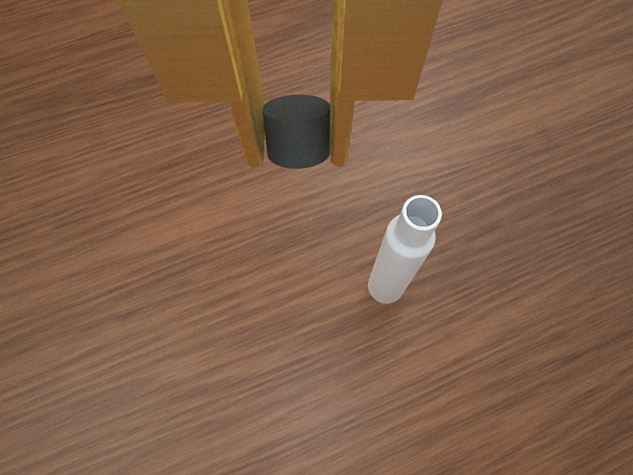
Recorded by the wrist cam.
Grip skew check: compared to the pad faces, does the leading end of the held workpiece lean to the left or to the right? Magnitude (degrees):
Right, 1 deg
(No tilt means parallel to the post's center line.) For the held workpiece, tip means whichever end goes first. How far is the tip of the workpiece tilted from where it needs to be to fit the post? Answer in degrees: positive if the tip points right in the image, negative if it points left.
+7°
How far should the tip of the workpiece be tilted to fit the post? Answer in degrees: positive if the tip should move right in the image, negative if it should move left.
-7°
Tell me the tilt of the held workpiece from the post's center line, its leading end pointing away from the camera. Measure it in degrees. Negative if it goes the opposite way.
-29
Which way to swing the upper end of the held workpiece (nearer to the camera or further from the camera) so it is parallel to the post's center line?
Nearer
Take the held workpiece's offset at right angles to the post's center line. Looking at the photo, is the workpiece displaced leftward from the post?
Yes
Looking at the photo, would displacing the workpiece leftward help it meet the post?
No
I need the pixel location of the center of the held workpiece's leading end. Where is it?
(298, 153)
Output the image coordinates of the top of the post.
(422, 212)
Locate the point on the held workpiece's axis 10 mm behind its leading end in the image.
(296, 118)
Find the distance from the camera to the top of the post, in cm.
16.2 cm
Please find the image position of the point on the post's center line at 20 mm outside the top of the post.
(435, 184)
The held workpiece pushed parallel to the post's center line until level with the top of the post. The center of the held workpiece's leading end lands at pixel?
(303, 209)
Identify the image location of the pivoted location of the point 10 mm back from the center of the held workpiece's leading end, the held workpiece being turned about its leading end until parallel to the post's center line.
(297, 131)
